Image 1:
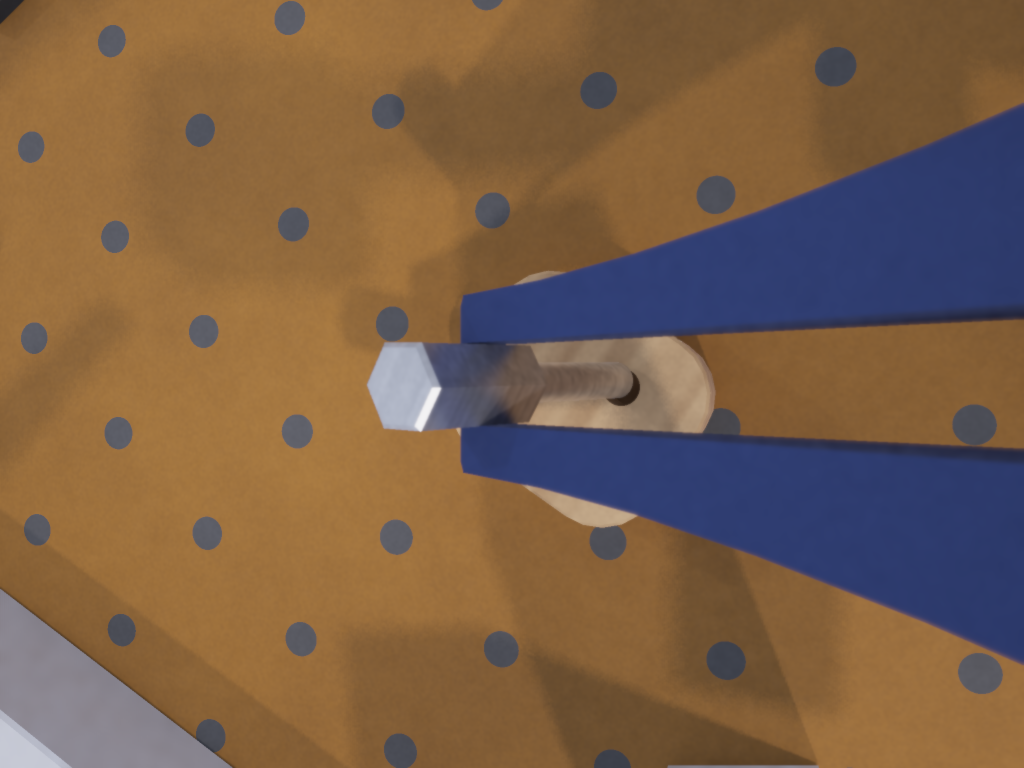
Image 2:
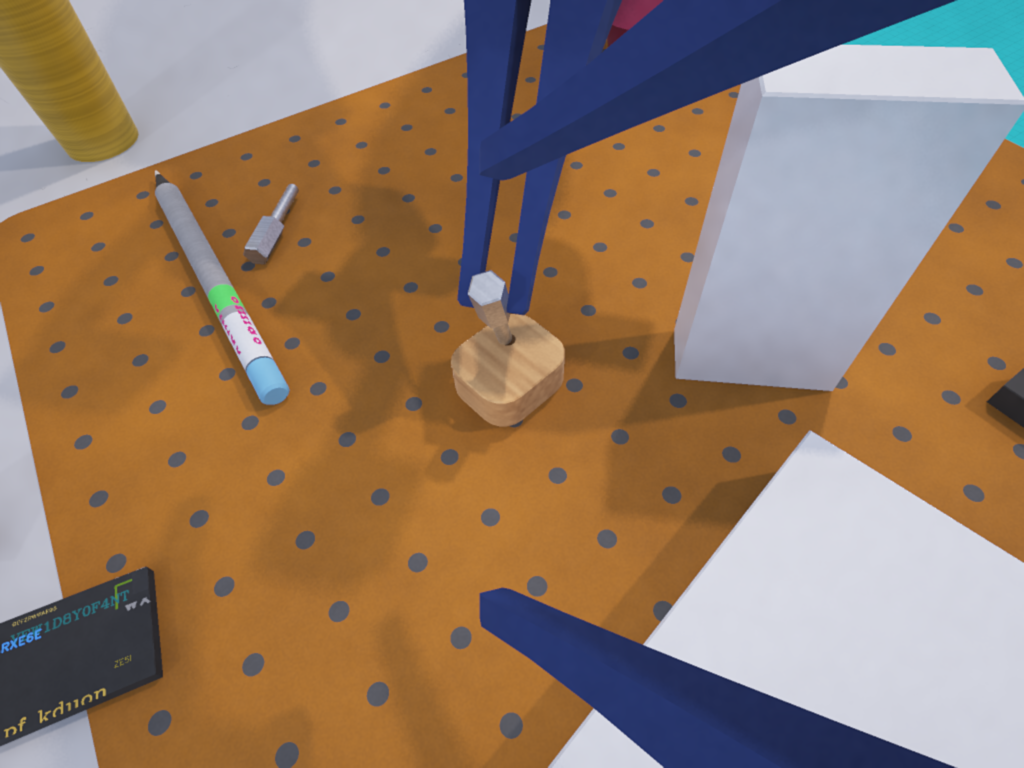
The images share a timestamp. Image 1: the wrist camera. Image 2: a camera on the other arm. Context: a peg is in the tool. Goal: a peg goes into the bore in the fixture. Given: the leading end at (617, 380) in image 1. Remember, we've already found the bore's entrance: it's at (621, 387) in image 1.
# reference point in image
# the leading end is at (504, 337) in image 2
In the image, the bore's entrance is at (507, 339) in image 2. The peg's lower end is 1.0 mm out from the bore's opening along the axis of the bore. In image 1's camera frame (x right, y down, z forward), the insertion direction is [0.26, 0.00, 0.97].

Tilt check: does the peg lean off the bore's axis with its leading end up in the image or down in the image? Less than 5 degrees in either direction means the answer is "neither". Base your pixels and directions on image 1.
neither
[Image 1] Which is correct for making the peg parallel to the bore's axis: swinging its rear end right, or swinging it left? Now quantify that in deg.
Right, 22 degrees
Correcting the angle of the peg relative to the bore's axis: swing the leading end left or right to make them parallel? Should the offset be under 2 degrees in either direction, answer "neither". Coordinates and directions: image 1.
Left
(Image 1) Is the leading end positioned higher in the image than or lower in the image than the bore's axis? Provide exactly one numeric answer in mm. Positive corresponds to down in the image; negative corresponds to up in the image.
-0.9
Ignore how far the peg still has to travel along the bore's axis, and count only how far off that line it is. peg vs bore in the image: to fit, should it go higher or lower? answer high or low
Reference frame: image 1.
low
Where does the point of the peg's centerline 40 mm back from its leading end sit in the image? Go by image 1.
(407, 386)
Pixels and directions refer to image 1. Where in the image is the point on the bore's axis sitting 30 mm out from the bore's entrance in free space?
(577, 387)
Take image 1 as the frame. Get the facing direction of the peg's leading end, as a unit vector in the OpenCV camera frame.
[0.60, -0.02, 0.80]
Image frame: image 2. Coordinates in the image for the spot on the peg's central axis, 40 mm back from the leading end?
(486, 288)
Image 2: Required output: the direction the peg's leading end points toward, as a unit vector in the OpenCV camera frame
[0.10, 0.23, 0.97]
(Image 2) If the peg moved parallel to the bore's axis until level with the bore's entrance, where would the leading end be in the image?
(504, 339)
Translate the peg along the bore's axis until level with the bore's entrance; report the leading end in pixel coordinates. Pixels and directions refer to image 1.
(618, 380)
